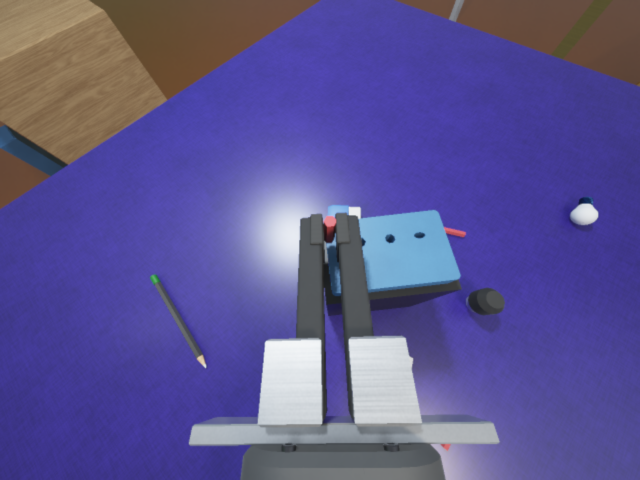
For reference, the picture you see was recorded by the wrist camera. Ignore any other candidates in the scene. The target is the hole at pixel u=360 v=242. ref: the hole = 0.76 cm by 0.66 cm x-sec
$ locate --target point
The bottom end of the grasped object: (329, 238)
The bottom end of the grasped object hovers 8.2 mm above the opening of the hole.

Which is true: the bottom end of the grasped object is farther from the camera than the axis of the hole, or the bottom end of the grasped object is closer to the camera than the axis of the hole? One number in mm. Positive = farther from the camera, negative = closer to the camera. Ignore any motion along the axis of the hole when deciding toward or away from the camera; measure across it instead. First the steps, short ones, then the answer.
Tip at (329, 238), hole at (360, 242)
Gap along the axis ≈ 8.2 mm
Pushed straight in, it lands at (329, 243)
Its miss has a component of 6.1 px closer to the camera
Scale that way ≈ 1.33 px/mm
Offset = 6.1 / 1.33 = 4.6 mm
Answer: -4.6

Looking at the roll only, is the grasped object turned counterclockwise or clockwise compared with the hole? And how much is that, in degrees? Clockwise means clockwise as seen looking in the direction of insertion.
5° clockwise

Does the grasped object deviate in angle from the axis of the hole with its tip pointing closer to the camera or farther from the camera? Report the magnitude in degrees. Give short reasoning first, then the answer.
If it were straight, the grasped object would be seen about 23° from end-on
It's seen about 23° from end-on
Its upper end leans 23 - 23 = 0°
Answer: 0°

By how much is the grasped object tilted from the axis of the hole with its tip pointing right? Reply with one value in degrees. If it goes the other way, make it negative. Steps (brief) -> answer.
Tip at (329, 238)
20 mm back along its center line: (329, 225)
If it were straight, that would be at (328, 225)
The difference has a component of 1.2 px right
At about 1.71 px/mm, that's 1.2 / 1.71 = 0.7 mm
Its upper end leans asin(0.7 / 20) = 2° that way, so its tip points left
Answer: -2

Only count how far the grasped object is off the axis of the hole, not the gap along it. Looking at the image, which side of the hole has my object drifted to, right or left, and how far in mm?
Left, 21.5 mm

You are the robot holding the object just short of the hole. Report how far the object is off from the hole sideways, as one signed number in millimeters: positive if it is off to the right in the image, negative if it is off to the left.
-21.5 mm

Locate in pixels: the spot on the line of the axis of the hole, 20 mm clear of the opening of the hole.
(364, 229)

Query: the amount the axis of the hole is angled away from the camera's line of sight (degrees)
23

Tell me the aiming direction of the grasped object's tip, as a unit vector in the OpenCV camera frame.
[0.01, 0.38, 0.92]

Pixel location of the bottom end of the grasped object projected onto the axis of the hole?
(362, 237)
